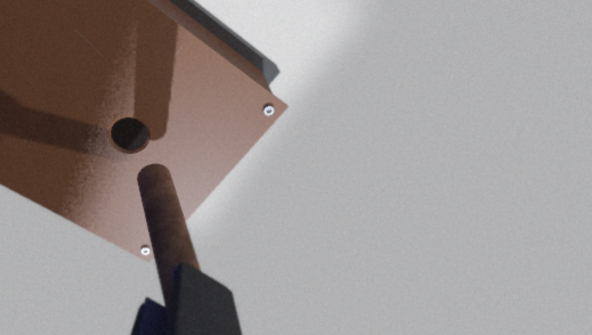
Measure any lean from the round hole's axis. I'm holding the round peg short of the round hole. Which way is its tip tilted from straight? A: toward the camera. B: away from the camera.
A
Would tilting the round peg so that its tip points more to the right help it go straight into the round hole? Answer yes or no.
yes
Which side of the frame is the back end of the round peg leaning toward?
Right
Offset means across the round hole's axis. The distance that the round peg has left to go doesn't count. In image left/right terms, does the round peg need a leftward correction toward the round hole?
Yes
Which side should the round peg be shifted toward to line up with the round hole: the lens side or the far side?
the lens side
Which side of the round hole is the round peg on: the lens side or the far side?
the far side
